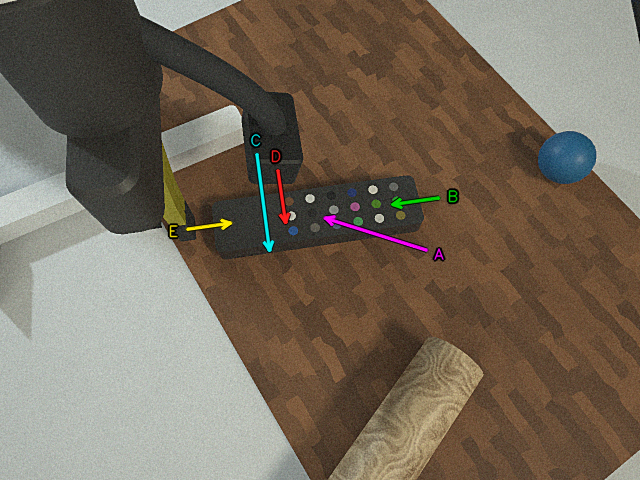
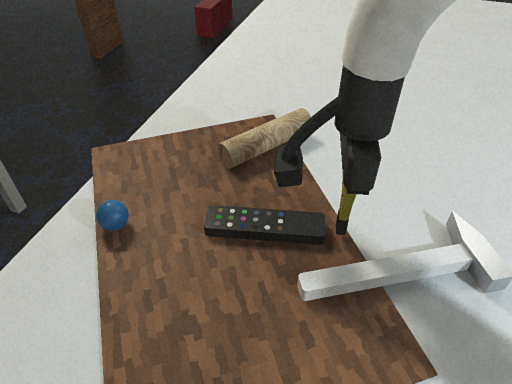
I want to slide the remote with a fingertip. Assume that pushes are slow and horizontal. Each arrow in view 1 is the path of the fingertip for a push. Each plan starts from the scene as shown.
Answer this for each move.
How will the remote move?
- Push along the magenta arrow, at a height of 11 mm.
It slides, and turns counterclockwise by about 15° (seen from above).
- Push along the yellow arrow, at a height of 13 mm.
It slides along with almost no turn.
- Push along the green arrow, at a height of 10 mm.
It slides along with almost no turn.
